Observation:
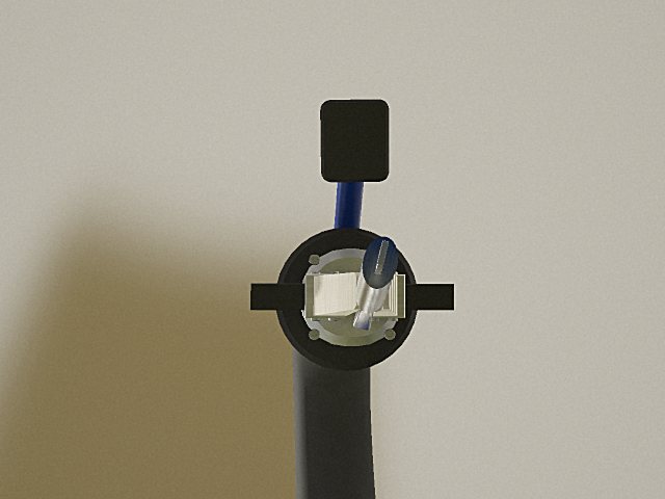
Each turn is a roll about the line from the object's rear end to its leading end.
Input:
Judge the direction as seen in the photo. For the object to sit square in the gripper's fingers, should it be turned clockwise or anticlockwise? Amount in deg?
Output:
Anticlockwise, 14 degrees
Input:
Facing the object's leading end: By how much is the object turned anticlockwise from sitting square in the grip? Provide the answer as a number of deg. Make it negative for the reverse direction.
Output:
-14
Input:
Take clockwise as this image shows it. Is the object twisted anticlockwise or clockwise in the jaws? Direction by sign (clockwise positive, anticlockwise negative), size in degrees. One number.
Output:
14
